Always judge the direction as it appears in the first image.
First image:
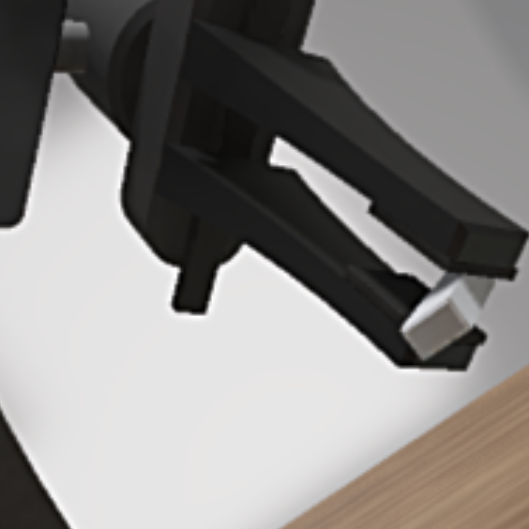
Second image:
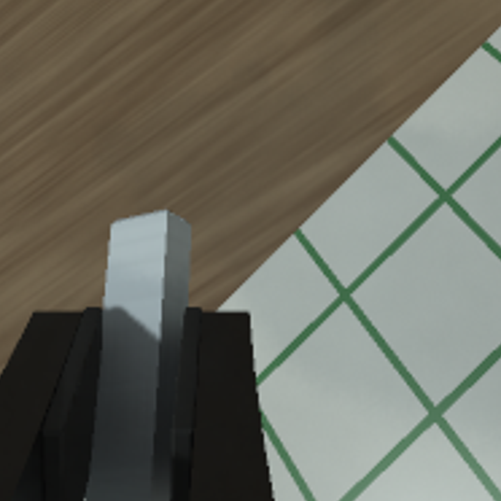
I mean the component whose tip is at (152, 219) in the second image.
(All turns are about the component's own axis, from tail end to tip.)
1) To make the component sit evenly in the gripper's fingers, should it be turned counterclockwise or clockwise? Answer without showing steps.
Counterclockwise

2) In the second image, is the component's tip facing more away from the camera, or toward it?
Away
